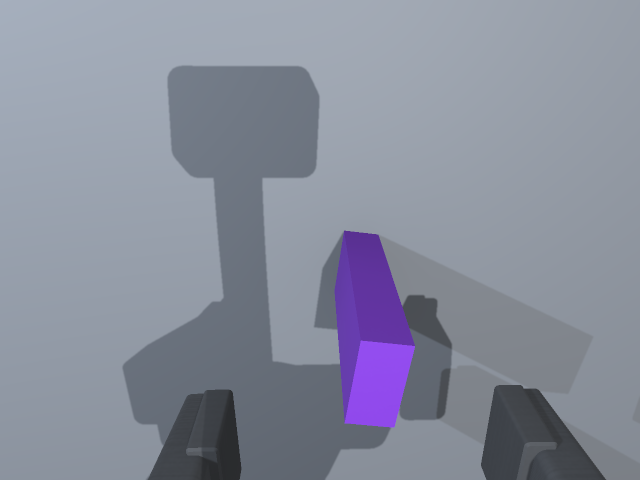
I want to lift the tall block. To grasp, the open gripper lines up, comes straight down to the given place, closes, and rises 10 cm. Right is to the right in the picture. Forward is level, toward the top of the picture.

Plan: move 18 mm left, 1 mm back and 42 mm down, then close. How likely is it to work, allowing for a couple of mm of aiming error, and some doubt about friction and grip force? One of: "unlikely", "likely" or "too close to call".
too close to call
